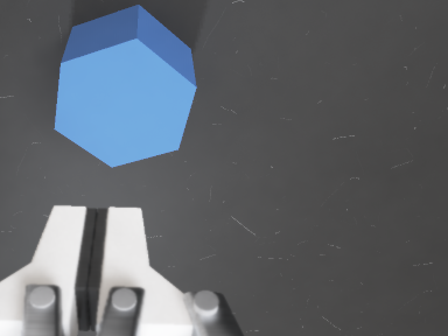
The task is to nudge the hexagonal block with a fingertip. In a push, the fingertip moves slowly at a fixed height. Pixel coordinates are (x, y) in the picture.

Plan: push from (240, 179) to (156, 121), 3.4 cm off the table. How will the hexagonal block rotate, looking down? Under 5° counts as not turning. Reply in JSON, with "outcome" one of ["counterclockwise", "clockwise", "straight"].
{"outcome": "straight"}
